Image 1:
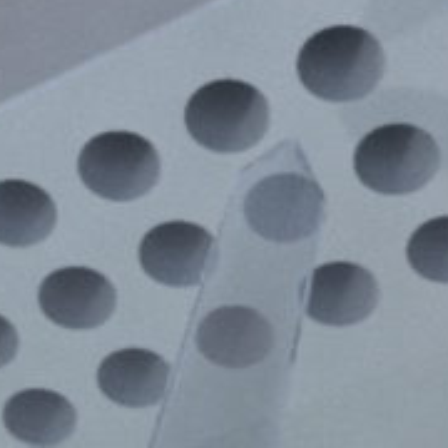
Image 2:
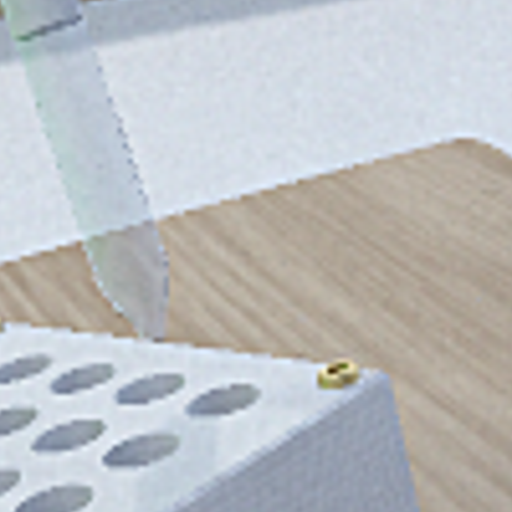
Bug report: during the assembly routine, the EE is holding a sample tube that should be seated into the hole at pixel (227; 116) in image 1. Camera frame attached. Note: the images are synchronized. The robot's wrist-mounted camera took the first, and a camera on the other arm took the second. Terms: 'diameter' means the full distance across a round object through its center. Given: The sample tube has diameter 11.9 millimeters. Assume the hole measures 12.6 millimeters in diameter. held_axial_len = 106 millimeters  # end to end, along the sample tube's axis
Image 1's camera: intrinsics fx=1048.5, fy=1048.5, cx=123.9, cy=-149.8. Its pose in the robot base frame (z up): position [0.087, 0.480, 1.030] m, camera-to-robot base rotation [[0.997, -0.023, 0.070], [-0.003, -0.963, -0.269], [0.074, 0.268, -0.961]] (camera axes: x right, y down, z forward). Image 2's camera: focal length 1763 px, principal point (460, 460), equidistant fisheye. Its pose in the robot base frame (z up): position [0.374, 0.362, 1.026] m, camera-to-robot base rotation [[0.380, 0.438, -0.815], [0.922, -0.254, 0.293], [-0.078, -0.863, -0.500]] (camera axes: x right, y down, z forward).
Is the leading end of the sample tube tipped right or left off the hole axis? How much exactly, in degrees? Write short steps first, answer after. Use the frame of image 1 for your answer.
Leading end at (291, 147)
30 mm back along its center line: (247, 315)
If it were straight, that would be at (320, 314)
The difference has a component of 72.0 px left
At about 9.26 px/mm, that's 72.0 / 9.26 = 7.8 mm
Its rear end leans asin(7.8 / 30) = 15° that way, so its leading end points right
Final answer: Right, 15°
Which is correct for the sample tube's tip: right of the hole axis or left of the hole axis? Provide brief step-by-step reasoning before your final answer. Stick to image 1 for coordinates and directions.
Leading end at (291, 147), hole at (227, 116)
Gap along the axis ≈ 10.4 mm
Pushed straight in, it lands at (283, 104)
Its miss has a component of 57.3 px right
Scale that way ≈ 6.95 px/mm
Offset = 57.3 / 6.95 = 8.2 mm
Final answer: Right
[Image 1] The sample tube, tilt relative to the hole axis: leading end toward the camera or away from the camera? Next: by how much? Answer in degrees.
0°
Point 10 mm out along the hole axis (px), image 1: (231, 158)
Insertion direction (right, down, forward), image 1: [0.05, -0.33, 0.94]
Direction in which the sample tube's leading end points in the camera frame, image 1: [0.30, -0.36, 0.88]
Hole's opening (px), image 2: (149, 389)
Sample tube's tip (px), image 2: (157, 341)
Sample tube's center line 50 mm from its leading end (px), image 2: (55, 47)
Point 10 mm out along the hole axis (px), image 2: (134, 334)
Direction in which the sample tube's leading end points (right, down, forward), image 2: [0.31, 0.93, 0.19]
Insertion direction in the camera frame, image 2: [0.19, 0.89, 0.42]
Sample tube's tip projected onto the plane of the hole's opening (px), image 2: (172, 399)
